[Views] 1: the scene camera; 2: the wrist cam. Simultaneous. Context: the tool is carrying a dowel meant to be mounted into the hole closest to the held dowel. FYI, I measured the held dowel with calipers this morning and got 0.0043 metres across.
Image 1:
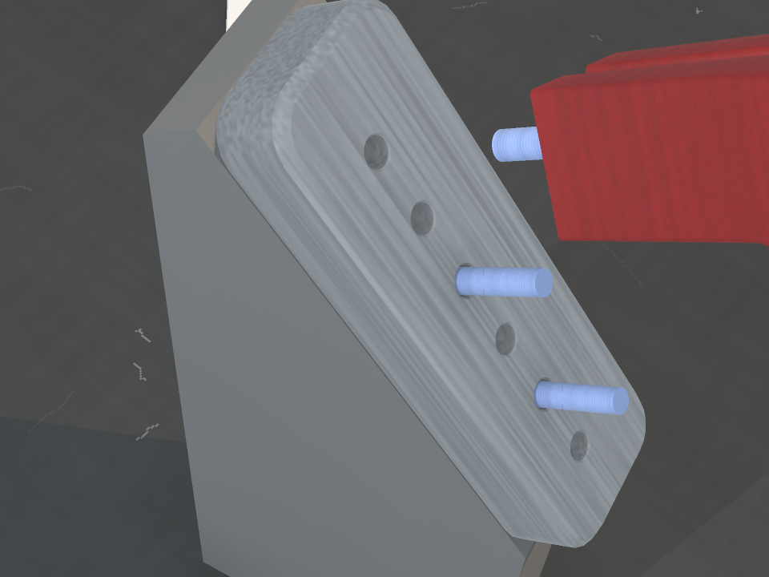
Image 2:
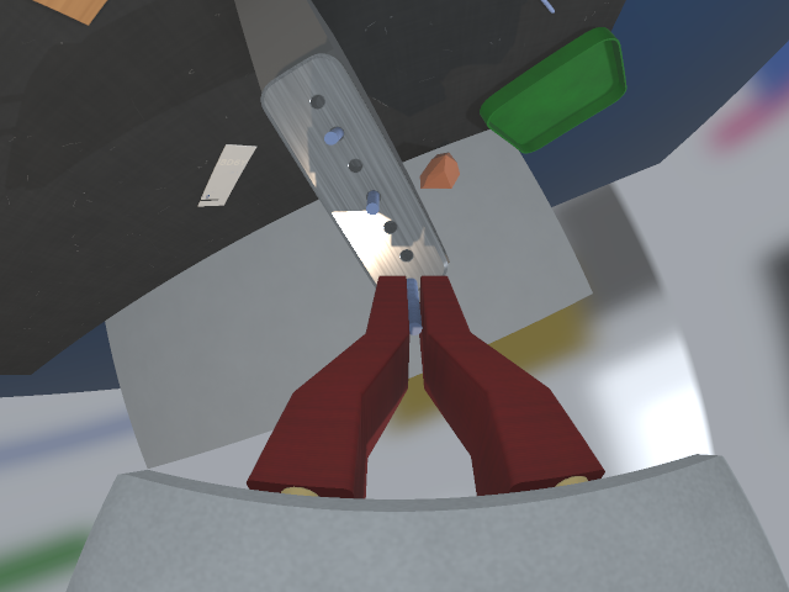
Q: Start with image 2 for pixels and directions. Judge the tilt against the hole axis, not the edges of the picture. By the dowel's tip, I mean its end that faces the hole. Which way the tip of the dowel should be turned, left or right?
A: It should be turned to the left.
